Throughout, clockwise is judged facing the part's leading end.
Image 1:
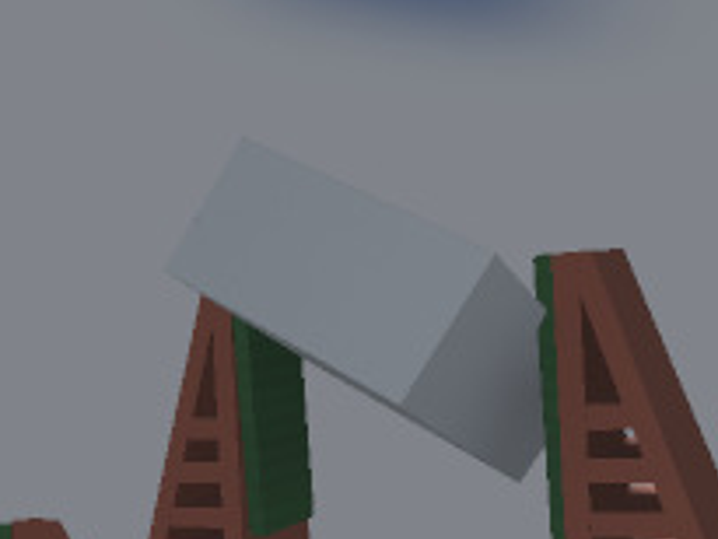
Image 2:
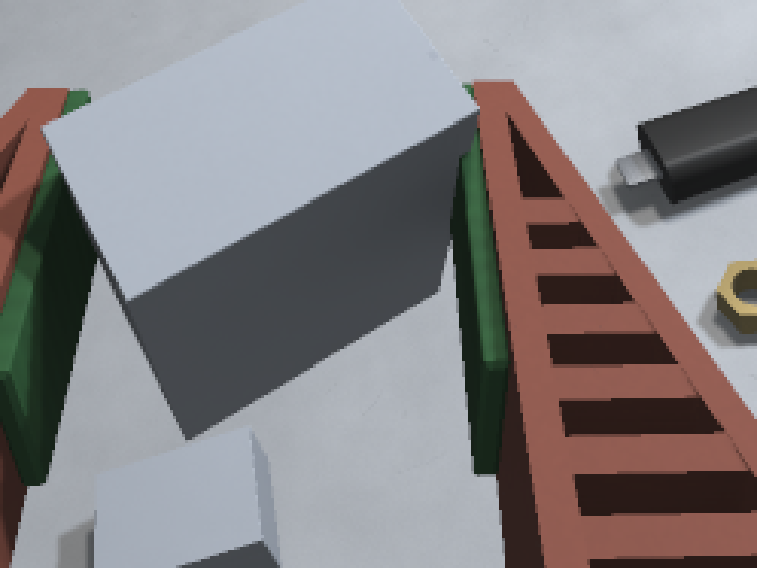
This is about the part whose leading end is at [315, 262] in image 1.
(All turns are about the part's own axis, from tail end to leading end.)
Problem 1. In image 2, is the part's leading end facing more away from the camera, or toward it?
Away
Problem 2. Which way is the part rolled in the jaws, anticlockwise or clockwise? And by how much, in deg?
Clockwise, 30 degrees
